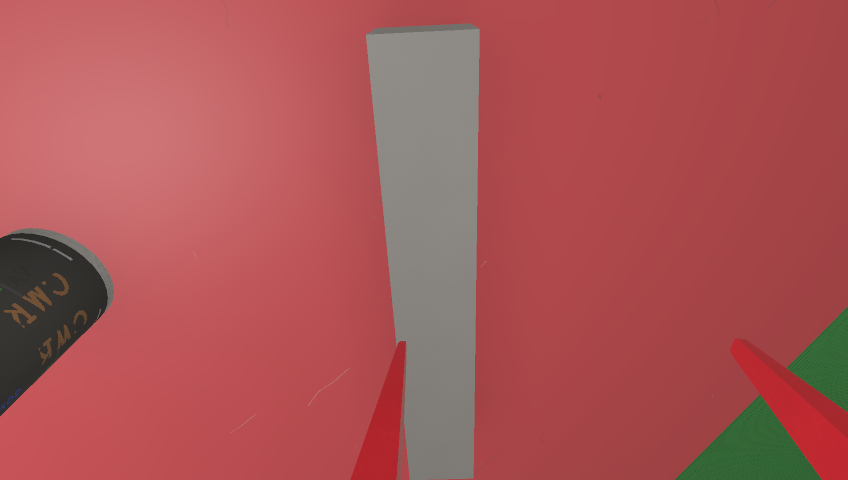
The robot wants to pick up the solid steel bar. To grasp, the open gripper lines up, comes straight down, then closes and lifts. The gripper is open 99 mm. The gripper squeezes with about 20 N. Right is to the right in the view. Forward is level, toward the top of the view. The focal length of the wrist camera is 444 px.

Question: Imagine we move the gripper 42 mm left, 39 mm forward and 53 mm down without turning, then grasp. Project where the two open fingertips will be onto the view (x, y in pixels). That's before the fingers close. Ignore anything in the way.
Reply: (295, 166) and (565, 163)

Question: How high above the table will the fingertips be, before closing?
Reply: 21 mm

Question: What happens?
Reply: It swings in the fingers, since they grip too far from its center of mass.

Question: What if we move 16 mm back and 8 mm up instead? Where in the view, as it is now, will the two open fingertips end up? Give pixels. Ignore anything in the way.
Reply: (407, 405) and (731, 403)

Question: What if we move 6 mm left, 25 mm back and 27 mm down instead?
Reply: (393, 348) and (651, 345)

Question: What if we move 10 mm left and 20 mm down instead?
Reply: (379, 306) and (667, 303)

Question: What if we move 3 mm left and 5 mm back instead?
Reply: (397, 360) and (717, 357)

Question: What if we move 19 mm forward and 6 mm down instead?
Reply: (405, 284) and (740, 281)

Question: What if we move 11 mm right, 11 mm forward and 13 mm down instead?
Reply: (442, 293) and (755, 290)

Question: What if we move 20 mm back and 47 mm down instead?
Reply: (411, 304) and (647, 302)
